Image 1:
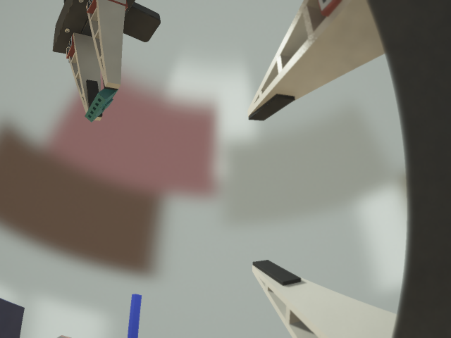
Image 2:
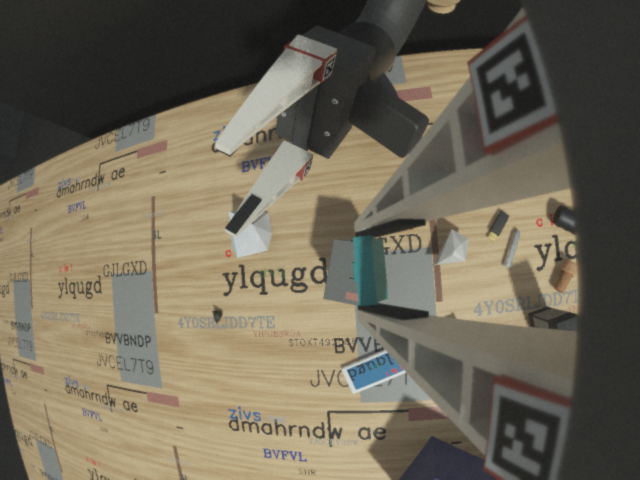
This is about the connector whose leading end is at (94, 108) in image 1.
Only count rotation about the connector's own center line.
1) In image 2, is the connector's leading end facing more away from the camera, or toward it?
Away

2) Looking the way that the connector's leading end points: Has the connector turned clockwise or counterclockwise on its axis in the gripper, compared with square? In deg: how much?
Counterclockwise, 3°

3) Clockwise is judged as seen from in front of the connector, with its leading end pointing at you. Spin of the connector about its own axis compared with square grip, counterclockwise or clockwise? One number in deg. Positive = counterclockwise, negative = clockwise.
-3

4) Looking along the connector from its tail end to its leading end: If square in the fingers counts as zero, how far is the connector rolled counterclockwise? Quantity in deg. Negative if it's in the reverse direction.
3

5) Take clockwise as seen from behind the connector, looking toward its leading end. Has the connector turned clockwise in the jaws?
No
